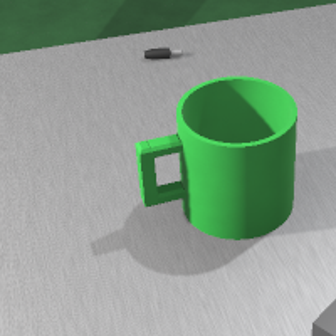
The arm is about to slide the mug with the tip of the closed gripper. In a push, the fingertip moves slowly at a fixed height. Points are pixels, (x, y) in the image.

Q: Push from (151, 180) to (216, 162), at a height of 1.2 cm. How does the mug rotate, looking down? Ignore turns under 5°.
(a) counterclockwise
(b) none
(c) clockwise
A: c
